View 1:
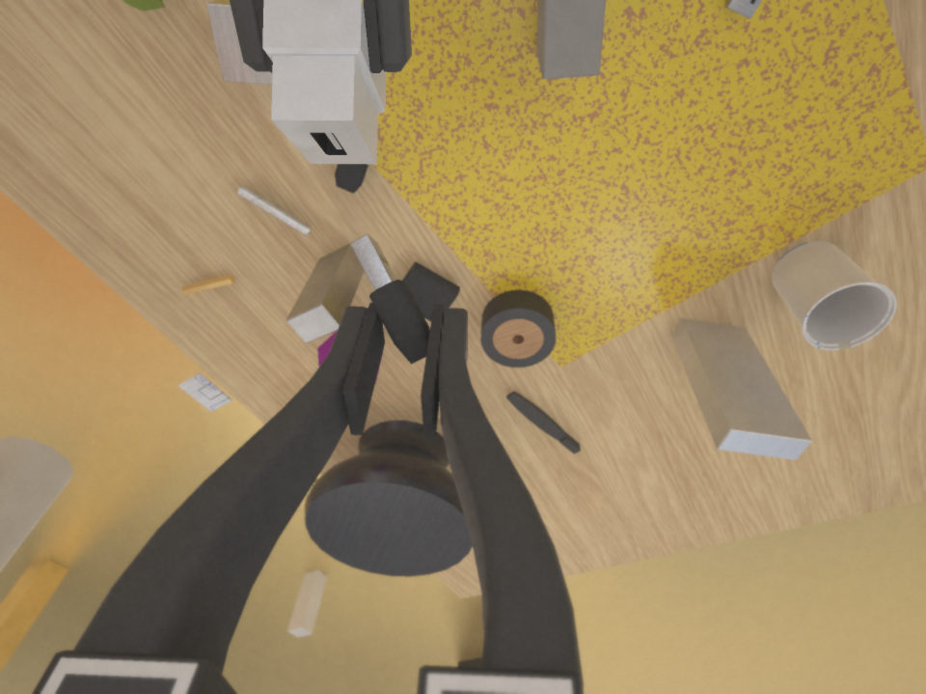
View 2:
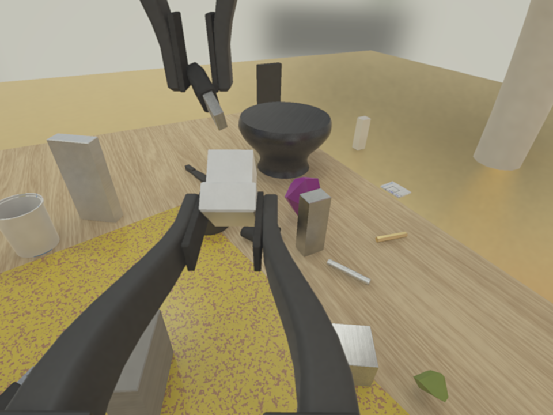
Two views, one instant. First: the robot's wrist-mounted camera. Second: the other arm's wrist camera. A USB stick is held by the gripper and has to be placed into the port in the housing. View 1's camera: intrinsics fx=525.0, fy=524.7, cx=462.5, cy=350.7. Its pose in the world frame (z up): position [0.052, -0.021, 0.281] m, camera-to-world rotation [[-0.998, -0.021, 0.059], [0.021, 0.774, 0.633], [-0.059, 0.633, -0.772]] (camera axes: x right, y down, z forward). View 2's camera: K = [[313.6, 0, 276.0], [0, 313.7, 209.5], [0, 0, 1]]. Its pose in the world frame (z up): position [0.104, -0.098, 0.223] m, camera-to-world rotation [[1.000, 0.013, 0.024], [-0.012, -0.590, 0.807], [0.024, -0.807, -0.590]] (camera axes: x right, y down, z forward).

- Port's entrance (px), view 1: x=329, y=144
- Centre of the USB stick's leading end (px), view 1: x=364, y=242
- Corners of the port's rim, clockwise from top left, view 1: x=308, y=132, x=332, y=132, x=348, y=155, x=326, y=155
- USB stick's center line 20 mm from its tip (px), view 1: x=404, y=319
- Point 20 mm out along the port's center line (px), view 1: x=327, y=233
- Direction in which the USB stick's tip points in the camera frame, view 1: [-0.46, -0.89, -0.03]
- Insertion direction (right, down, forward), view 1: [0.02, -1.00, 0.01]
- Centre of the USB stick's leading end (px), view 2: x=221, y=121
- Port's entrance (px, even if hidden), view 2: x=234, y=162
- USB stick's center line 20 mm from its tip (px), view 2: x=202, y=88
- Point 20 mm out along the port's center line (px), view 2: x=236, y=118
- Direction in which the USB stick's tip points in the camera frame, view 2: [0.47, 0.84, -0.26]
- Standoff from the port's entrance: 21.0 mm
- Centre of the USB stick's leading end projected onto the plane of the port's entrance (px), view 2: x=218, y=166
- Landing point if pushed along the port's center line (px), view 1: x=366, y=152
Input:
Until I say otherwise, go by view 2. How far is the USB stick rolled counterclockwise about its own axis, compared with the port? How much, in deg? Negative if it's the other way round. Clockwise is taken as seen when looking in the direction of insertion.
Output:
0
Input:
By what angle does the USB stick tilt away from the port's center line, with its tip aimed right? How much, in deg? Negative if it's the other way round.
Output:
27
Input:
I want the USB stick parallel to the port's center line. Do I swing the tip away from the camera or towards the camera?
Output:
Away
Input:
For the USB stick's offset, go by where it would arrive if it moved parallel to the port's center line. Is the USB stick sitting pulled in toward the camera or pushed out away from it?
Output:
Pushed out away from the camera, 5.8 mm.
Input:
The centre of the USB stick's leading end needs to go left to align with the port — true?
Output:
No
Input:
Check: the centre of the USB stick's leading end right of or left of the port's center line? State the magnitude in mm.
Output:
6.4 mm left
